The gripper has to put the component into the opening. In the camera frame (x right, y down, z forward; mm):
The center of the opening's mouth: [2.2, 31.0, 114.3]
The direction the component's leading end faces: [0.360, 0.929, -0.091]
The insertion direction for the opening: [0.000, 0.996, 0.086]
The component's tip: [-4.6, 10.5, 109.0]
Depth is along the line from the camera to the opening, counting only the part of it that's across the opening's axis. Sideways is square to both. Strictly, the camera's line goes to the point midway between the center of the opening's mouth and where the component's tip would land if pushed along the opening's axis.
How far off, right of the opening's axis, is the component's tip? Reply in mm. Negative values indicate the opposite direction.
-6.8
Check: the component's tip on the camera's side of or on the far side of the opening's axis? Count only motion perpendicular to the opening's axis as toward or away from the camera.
Camera's side
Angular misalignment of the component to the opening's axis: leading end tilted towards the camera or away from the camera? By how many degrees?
Towards, 11 deg
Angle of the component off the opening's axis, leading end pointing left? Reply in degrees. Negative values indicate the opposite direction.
-21
